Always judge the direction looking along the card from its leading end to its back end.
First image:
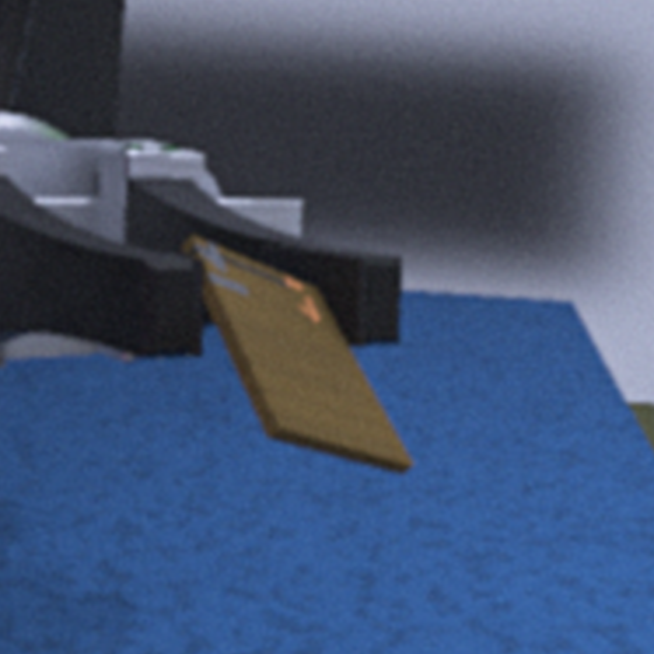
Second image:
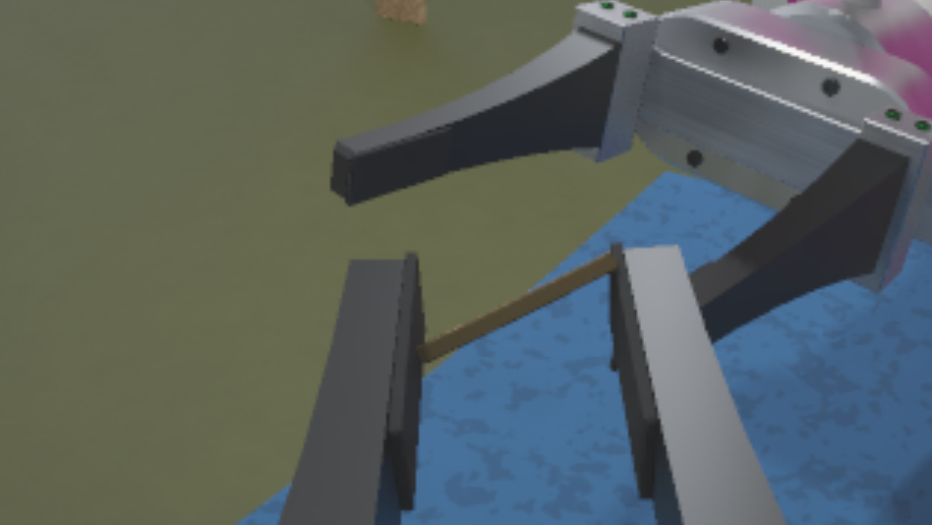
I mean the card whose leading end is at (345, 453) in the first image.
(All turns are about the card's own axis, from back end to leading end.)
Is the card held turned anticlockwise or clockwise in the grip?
Clockwise
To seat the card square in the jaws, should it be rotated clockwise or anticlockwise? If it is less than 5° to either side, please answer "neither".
Anticlockwise
